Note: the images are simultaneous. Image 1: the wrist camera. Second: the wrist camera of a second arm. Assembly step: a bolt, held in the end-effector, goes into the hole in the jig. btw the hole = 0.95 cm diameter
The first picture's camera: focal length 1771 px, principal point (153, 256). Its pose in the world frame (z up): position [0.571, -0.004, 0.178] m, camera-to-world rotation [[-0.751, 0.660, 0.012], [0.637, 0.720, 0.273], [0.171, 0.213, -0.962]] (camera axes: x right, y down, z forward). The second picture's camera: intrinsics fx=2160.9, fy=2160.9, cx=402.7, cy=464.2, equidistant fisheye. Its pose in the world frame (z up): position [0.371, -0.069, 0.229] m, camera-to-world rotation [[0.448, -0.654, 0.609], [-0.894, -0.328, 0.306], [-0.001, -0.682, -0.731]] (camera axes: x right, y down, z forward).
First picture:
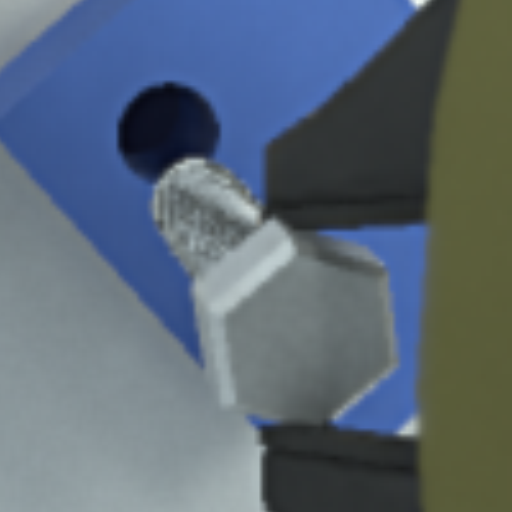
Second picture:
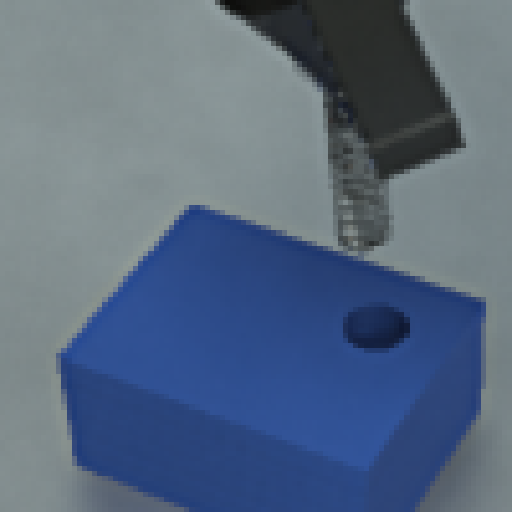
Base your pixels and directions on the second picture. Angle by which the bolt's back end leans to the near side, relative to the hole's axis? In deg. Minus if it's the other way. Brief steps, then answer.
If it were straight, the bolt would be seen about 49° from end-on
It's seen about 54° from end-on
Its back end leans 54 - 49 = 5° to the far side, so its tip points to the near side
So: -5

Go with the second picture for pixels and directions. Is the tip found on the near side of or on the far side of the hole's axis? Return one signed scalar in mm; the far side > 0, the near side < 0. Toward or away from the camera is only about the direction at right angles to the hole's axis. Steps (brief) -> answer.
The second picture: tip at (365, 236), hole at (376, 327)
The first picture: tip at (196, 202), hole at (168, 134)
Let g be the gap along the axis, d the offset away from the second picture's camera, and s the offset to the right in the second picture
s ≈ -1.2 mm
In the second picture it looks 12.4 mm out along the axis: 0.73 g + 0.69 d = 12.4
In the first picture it looks 2.9 mm across the axis (down is positive): 0.95 d + 0.31 s = 2.9
Solving: g = 13.7 mm, d = 3.4 mm
So: +3.4

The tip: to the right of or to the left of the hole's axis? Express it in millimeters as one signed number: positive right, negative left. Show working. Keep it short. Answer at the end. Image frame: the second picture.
Tip at (365, 236), hole at (376, 327)
Gap along the axis ≈ 13.8 mm
Pushed straight in, it lands at (367, 310)
Its miss has a component of 8.9 px left
Scale that way ≈ 7.15 px/mm
Offset = 8.9 / 7.15 = 1.2 mm
So: -1.2
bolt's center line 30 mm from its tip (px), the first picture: (296, 327)
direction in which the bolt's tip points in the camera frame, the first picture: [-0.20, -0.31, 0.93]
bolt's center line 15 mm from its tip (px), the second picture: (356, 145)
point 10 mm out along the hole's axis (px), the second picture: (375, 274)
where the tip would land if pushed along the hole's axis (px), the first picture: (166, 174)

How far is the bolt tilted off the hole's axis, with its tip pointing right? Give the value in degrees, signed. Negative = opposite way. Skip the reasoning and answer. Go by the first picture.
-2

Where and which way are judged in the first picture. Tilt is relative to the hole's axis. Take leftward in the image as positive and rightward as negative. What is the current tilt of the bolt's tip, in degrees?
2°
